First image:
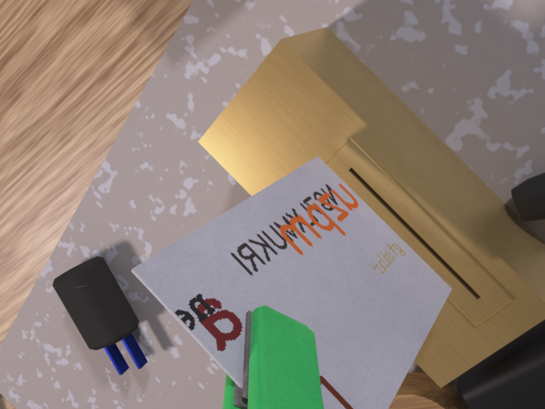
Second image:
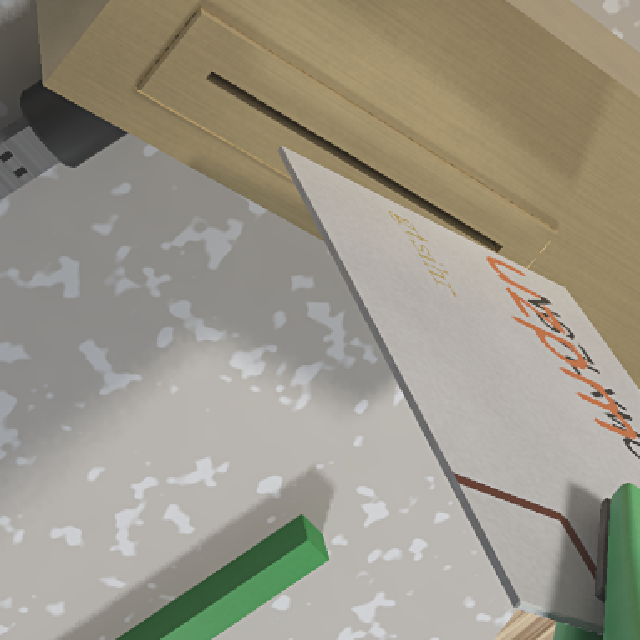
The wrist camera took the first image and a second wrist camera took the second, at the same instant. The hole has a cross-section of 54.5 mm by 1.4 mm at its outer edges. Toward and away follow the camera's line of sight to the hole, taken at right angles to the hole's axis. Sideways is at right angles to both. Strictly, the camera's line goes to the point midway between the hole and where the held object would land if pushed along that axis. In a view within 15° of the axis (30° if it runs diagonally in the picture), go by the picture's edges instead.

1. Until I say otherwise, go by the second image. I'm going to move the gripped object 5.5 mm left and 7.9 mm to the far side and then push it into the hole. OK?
No. That move goes the wrong way. Tilt the gripped object's rear end 4° left, pivoting on its leading end. Roll it 2° clockwise, as seen from its rear end. Shift the gripped object 5.5 mm left and 7.9 mm to the near side. Then guide it straight in.
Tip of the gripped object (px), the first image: [383, 221]
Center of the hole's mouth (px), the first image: [414, 233]
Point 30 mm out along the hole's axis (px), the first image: [392, 275]
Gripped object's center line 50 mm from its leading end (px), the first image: [314, 294]
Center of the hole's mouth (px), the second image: [364, 168]
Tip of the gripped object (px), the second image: [431, 223]
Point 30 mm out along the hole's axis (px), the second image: [413, 281]
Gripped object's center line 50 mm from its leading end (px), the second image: [569, 440]
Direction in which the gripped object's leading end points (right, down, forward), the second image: [-0.41, -0.45, 0.79]
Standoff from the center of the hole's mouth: 8.5 mm
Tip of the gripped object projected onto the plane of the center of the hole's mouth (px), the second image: [417, 194]
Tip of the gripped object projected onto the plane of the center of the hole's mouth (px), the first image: [389, 212]
